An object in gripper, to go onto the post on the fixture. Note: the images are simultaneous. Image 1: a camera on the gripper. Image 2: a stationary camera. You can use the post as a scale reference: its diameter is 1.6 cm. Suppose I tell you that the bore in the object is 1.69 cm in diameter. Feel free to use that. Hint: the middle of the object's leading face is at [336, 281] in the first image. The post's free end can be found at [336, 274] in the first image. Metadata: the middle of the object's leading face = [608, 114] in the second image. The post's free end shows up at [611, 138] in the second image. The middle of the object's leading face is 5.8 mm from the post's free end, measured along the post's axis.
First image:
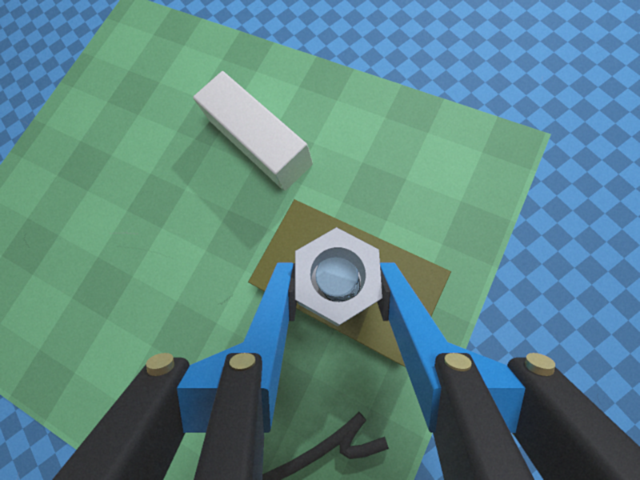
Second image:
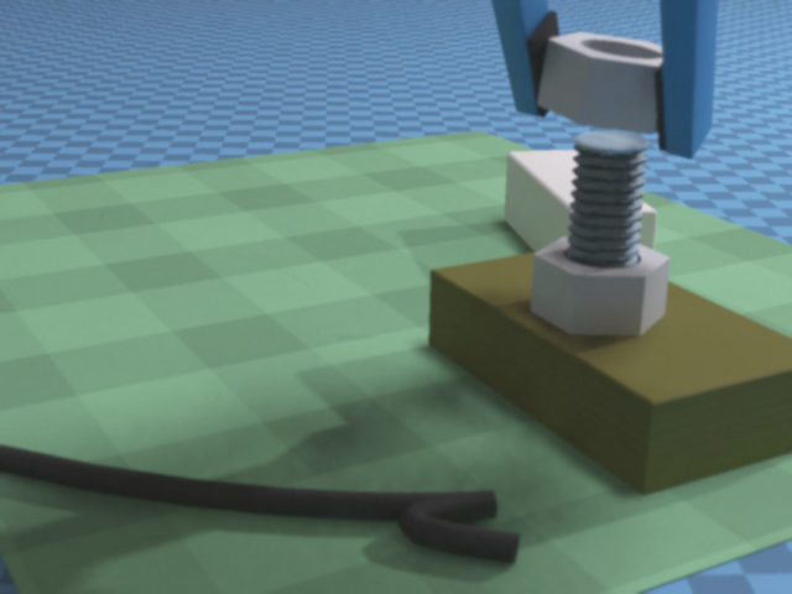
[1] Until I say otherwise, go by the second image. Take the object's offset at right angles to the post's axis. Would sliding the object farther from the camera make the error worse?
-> No

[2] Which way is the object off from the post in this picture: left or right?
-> left

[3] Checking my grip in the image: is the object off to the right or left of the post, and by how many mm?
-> Left, 1 mm
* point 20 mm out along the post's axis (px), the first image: [331, 264]
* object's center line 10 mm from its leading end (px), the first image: [337, 276]
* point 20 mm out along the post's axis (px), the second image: [619, 42]
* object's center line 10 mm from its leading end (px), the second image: [617, 66]
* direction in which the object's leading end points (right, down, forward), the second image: [-0.13, 0.91, 0.39]
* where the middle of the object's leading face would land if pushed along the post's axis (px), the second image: [606, 141]
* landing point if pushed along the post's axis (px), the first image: [337, 283]
